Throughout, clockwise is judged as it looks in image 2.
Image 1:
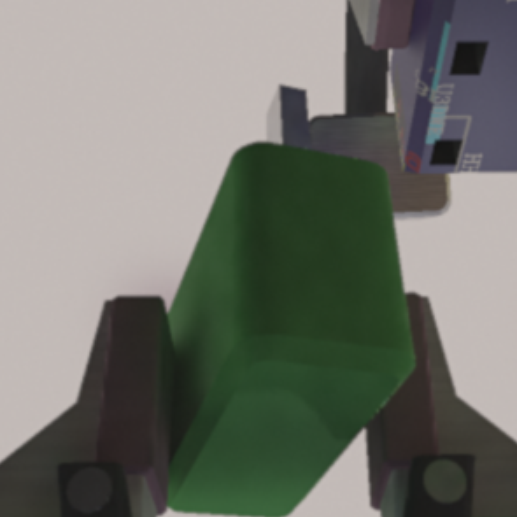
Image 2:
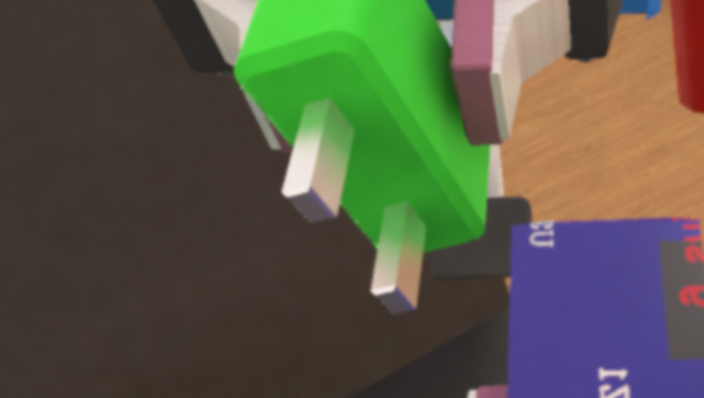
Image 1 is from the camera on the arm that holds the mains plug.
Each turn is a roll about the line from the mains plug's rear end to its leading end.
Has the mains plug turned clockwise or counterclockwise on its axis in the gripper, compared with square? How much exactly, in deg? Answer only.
counterclockwise, 17°
